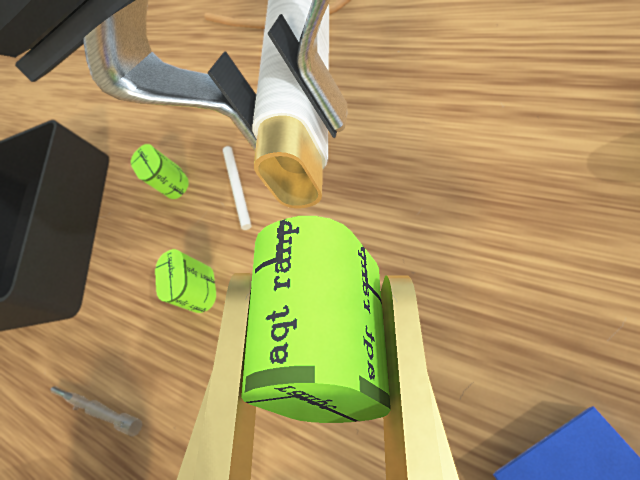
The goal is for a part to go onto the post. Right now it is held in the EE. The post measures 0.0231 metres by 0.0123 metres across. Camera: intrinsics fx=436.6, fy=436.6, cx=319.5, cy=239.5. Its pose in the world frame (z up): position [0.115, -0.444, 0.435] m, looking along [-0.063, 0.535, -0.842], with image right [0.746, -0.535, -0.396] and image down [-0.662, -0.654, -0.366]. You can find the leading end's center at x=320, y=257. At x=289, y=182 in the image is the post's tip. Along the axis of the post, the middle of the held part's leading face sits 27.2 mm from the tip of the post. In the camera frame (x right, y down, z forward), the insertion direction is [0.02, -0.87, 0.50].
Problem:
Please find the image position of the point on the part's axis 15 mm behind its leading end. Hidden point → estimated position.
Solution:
x=320, y=331
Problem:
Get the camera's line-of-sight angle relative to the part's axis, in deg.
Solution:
60°
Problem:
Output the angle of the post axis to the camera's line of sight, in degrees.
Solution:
53°
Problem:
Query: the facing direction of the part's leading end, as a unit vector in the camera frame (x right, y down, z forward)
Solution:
[0.00, -0.84, 0.54]
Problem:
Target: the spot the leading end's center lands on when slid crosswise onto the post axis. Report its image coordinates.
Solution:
x=283, y=282
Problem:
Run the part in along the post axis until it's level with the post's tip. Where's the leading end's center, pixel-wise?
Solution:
x=322, y=150
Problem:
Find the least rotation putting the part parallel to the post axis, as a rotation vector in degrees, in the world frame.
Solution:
[2, -1, -2]
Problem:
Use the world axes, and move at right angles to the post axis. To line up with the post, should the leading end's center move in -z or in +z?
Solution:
-z
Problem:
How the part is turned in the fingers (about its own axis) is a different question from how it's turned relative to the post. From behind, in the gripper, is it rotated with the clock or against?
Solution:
against
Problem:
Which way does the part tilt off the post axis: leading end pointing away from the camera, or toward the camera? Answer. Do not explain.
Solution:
Away
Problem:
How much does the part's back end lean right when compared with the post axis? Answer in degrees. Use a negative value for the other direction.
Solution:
1
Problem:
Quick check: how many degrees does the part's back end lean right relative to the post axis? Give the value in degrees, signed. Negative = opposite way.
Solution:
1
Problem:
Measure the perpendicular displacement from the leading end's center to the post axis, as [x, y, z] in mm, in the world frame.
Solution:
[-10.6, 6.1, -7.7]
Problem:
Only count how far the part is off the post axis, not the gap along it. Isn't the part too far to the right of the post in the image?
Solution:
Yes
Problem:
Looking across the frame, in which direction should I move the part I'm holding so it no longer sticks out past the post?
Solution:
To the left.
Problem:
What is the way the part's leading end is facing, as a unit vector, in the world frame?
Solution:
[0.52, 0.84, -0.15]
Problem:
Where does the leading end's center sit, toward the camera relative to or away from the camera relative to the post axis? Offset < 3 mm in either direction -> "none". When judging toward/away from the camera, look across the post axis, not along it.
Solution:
Toward
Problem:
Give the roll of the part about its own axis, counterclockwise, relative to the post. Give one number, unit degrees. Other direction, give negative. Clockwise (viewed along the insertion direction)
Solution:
7
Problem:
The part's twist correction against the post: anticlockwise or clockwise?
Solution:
The twist correction is clockwise.
